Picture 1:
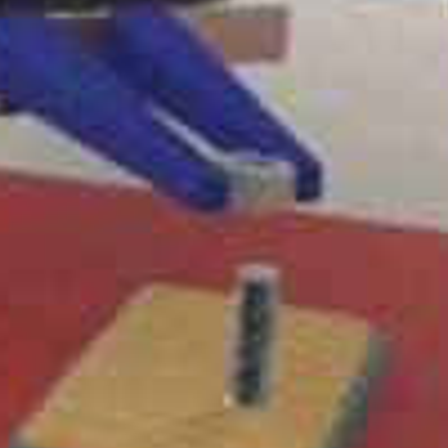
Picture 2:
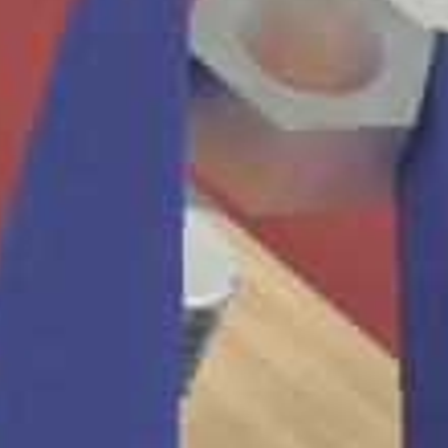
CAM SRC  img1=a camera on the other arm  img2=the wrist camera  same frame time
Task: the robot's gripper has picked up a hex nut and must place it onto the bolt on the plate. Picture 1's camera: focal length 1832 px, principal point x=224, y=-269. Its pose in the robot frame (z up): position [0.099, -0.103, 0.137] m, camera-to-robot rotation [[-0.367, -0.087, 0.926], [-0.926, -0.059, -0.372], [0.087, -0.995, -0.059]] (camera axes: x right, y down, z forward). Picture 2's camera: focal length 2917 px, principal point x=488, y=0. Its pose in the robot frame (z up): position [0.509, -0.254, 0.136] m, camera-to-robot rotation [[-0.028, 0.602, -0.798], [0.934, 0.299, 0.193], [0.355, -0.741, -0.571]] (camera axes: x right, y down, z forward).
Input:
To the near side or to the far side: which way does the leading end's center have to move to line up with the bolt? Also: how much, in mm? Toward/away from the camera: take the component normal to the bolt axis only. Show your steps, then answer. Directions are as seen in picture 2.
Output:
Picture 2: leading end at x=276, y=128, bolt at x=175, y=252
Picture 1: leading end at x=250, y=202, bolt at x=258, y=271
Let g be the gap along the axis, d the offset away from picture 2's camera, and s the offset to the right in picture 2
s ≈ 2.4 mm
In picture 2 it looks 8.3 mm out along the axis: 0.75 g + 0.67 d - 0.01 s = 8.3
In picture 1 it looks 11.4 mm out along the axis: 0.94 g - 0.32 d - 0.09 s = 11.4
Solving: g = 12.0 mm, d = -1.0 mm
Answer: 1.0 mm to the far side
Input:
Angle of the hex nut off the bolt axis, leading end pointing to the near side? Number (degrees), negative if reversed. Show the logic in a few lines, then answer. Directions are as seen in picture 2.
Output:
If it were straight, the hex nut would be seen about 51° from end-on
It's seen about 48° from end-on
Its top leans 51 - 48 = 3° to the near side, so its leading end points to the far side
Answer: -3
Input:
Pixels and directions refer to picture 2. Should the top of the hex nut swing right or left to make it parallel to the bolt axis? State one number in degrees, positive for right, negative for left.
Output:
1
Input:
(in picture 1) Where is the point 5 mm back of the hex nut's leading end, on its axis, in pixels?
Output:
x=253, y=173
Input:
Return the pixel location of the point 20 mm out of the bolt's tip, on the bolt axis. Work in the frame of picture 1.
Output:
x=269, y=159
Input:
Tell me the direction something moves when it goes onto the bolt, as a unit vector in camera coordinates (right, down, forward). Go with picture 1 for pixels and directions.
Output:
[-0.09, 0.99, 0.06]
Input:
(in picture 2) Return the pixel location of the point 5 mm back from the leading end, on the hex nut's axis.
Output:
x=302, y=63
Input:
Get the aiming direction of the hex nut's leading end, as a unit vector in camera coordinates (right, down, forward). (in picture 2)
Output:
[-0.32, 0.72, 0.62]
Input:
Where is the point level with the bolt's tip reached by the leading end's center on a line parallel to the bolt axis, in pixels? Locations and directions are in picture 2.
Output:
x=209, y=279
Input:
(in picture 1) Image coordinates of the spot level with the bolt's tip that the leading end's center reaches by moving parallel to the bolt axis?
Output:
x=244, y=269
